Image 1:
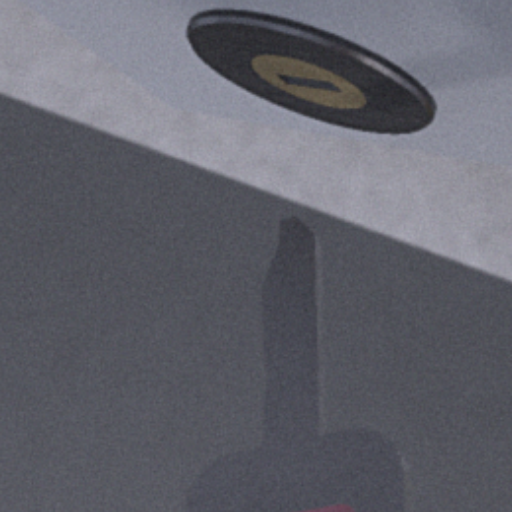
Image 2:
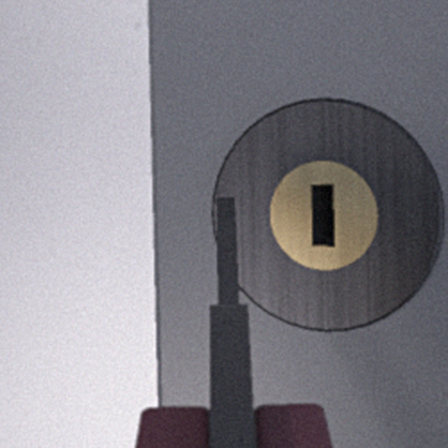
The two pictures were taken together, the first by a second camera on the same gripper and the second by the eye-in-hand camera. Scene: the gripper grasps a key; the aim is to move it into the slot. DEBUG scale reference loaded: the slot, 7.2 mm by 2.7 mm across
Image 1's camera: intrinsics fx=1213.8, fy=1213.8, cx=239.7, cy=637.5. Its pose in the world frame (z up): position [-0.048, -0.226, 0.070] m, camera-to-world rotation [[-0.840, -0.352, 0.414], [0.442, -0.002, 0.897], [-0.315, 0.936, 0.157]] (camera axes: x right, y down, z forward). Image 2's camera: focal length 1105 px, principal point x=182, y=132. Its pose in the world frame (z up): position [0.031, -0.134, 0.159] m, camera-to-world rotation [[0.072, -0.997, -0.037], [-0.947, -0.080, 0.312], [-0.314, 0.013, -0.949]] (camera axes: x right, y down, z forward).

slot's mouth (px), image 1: x=308, y=82
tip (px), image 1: x=290, y=223
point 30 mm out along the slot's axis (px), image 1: x=217, y=365
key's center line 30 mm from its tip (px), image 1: x=294, y=466
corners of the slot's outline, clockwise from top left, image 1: x=274, y=72, x=331, y=81, x=343, y=92, x=287, y=83
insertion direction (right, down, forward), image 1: [0.31, -0.94, -0.16]
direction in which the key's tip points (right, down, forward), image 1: [0.00, -0.95, 0.33]
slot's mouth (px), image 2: x=323, y=215
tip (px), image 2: x=225, y=204
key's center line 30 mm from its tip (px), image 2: x=231, y=407
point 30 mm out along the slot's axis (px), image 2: x=257, y=243
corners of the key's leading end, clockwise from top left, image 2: x=216, y=197, x=234, y=197, x=235, y=212, x=216, y=212
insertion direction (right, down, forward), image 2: [0.31, -0.01, 0.95]
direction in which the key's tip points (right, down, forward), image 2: [0.02, -0.50, 0.87]
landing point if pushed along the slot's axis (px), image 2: x=255, y=196
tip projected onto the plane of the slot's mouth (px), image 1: x=327, y=110
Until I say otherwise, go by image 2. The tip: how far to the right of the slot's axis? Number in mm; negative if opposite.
-8.0
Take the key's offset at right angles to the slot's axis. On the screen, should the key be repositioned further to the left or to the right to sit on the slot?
It should be repositioned further to the right.
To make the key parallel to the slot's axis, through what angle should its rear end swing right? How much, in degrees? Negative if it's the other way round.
-15
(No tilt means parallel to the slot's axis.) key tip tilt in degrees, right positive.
-15
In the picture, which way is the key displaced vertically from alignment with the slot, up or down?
Up
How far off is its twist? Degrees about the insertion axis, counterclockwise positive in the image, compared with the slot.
-4
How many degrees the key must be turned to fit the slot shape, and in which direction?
4° counterclockwise
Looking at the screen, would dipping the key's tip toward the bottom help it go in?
Yes
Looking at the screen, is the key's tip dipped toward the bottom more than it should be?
No
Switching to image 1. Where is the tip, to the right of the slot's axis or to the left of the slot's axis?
right
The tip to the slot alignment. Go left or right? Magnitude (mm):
left, 2.8 mm
